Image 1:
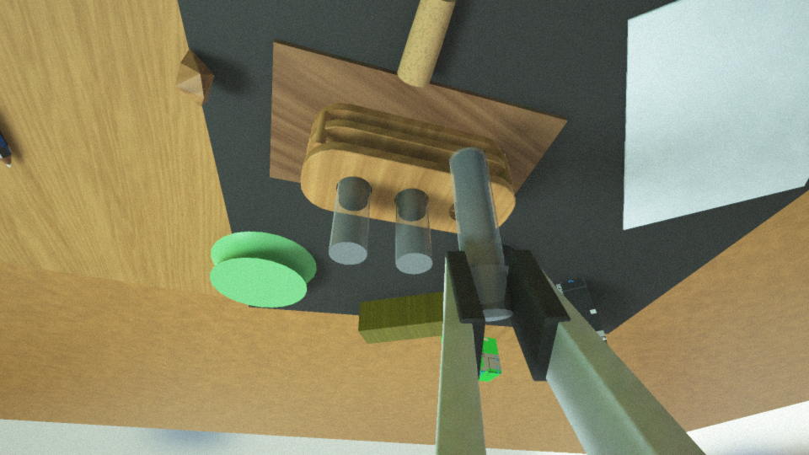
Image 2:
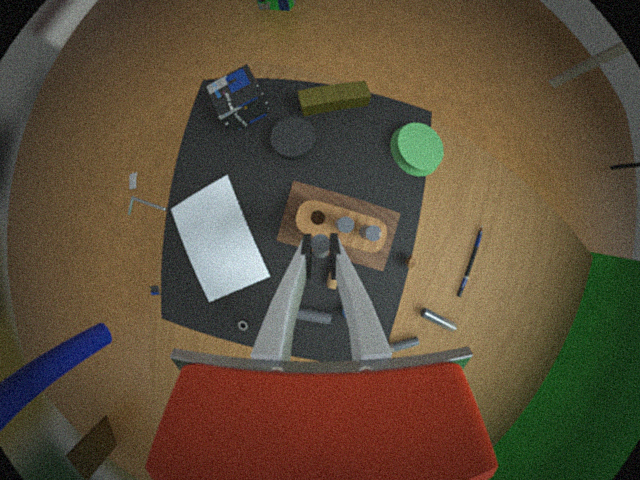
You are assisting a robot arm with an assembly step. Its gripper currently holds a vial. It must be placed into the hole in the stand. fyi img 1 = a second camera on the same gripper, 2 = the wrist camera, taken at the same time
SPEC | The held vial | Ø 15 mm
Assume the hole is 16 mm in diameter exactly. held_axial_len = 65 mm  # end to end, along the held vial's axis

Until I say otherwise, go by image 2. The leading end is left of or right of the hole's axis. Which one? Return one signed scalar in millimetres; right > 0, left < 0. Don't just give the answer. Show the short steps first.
Leading end at (321, 251), hole at (317, 217)
Gap along the axis ≈ 3.0 mm
Pushed straight in, it lands at (321, 250)
Its miss has a component of 3.6 px right
Scale that way ≈ 0.94 px/mm
Offset = 3.6 / 0.94 = 3.8 mm
So: +3.8

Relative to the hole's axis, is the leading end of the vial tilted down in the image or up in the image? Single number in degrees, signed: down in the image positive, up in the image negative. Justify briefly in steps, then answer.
Leading end at (321, 251)
50 mm back along its center line: (320, 245)
If it were straight, that would be at (321, 257)
The difference has a component of 11.8 px up in the image
At about 1.17 px/mm, that's 11.8 / 1.17 = 10.1 mm
Its rear end leans asin(10.1 / 50) = 12° that way, so its leading end points down in the image
So: +12

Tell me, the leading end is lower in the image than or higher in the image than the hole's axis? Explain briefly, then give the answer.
Leading end at (321, 251), hole at (317, 217)
Gap along the axis ≈ 3.0 mm
Pushed straight in, it lands at (321, 250)
Its miss has a component of 33.1 px down in the image
Scale that way ≈ 0.93 px/mm
Offset = 33.1 / 0.93 = 35.6 mm
So: lower

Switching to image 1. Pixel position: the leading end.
(467, 157)

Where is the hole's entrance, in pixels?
(465, 210)

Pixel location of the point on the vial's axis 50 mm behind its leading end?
(483, 271)

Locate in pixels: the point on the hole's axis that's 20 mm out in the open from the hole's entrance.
(470, 243)

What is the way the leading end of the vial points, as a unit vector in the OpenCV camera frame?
[-0.03, -0.88, 0.48]

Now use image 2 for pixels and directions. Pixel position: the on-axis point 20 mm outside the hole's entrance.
(317, 216)

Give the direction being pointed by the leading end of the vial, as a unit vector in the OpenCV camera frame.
[0.03, 0.08, 1.00]

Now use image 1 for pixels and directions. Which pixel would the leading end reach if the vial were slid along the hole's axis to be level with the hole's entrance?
(466, 152)

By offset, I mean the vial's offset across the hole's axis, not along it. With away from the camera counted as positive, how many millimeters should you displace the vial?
35.3 mm

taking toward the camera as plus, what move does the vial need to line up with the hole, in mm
-35.3 mm

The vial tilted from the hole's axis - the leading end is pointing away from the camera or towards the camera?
towards
